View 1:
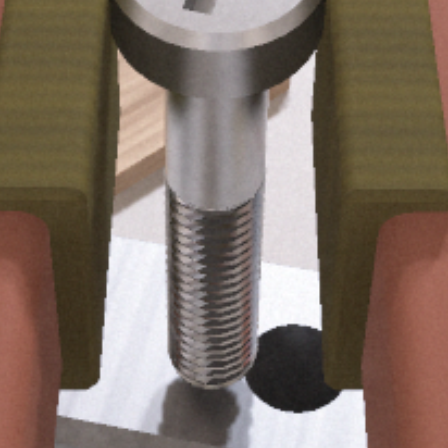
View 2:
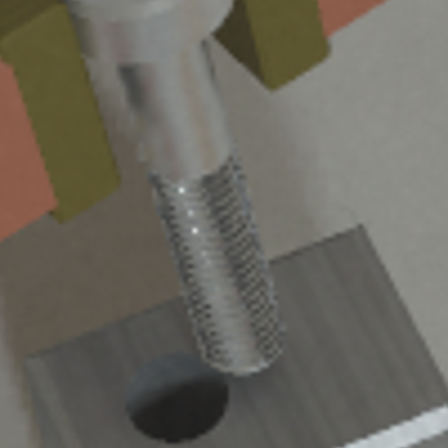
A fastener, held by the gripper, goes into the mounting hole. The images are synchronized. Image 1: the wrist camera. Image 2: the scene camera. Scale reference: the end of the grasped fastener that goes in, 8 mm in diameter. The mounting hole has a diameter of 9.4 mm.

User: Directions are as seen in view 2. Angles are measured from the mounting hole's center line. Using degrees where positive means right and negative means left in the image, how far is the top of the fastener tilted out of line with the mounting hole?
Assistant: -5°

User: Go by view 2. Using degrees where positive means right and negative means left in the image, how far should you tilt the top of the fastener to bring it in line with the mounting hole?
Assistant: 5°

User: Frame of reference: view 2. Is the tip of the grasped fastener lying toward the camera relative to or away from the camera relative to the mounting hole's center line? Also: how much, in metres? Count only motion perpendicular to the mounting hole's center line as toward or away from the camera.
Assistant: 0.003 m away

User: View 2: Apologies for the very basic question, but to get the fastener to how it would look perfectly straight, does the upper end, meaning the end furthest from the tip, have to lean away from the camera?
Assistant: No

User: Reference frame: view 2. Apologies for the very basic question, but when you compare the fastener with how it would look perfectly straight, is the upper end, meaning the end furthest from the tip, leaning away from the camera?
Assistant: Yes

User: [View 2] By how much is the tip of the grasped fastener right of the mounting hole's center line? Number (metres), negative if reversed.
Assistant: +0.007

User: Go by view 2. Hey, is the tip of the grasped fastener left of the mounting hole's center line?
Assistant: no
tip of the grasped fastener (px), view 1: (212, 348)
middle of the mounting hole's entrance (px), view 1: (295, 367)
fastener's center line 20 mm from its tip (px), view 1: (214, 214)
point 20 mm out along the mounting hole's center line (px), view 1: (304, 198)
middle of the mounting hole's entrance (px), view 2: (176, 397)
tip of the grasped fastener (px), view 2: (243, 342)
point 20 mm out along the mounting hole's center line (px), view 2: (155, 278)
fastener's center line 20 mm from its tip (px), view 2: (201, 194)
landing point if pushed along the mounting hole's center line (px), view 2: (245, 354)
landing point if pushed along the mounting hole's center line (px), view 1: (212, 365)
